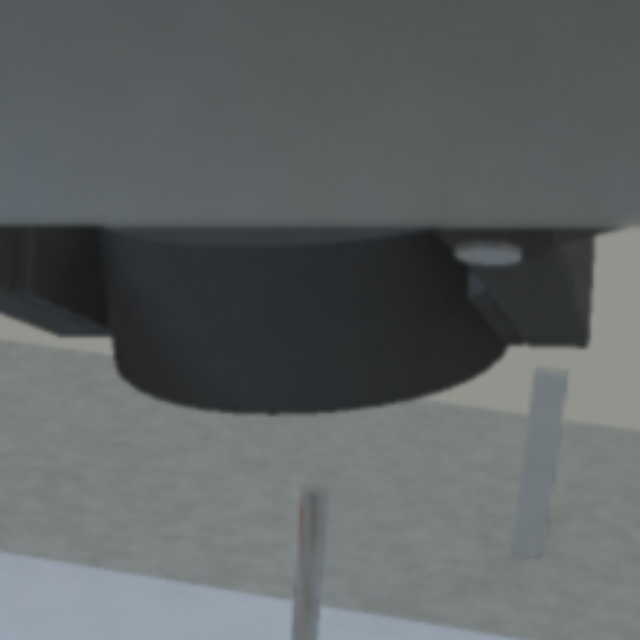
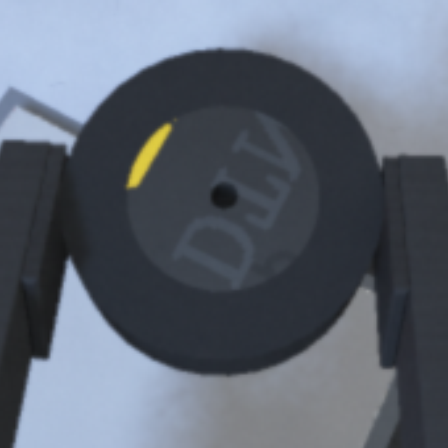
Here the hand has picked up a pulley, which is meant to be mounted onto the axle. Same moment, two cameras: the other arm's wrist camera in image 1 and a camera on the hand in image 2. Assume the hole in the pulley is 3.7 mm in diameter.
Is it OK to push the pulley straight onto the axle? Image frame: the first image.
No. Swing the pulley's top 8° right and 5° away from the camera, pivoting on its bottom. Shift the pulley 0.13 cm right and 0.15 cm toward the camera. Then guide it straight on.

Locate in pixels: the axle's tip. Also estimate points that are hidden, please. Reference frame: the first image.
(315, 488)

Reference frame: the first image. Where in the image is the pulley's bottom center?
(314, 353)

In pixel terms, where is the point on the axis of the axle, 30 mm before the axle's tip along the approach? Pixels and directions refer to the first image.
(336, 216)

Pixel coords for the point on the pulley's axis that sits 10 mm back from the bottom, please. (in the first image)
(307, 262)

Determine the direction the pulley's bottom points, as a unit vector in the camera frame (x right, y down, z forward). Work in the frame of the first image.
[0.04, 0.91, 0.41]

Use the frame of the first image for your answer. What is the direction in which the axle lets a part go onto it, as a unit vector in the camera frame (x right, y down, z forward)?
[-0.10, 0.94, 0.33]

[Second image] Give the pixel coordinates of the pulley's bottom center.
(224, 227)

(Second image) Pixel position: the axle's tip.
(223, 268)

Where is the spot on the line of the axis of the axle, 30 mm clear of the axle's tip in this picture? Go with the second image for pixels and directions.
(249, 195)

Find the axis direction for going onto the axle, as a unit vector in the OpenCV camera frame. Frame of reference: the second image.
[-0.20, 0.48, 0.85]

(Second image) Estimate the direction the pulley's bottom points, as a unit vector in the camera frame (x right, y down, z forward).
[-0.09, 0.38, 0.92]

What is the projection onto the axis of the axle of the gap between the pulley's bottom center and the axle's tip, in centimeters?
1.50 cm

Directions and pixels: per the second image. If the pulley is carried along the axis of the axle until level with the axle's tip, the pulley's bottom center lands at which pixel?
(213, 261)

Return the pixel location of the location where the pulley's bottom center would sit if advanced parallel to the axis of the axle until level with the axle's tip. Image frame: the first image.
(304, 484)

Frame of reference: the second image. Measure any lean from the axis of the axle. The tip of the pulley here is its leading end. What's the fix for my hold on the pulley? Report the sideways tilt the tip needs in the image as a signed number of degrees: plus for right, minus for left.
-5°

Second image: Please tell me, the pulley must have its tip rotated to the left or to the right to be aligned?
To the left.
